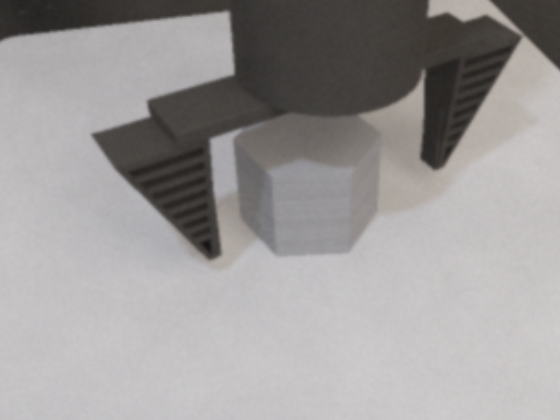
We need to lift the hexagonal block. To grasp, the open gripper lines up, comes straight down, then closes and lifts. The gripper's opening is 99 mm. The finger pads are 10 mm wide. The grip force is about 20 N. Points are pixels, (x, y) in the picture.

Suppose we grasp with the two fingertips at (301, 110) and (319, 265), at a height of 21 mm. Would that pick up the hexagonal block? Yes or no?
Yes
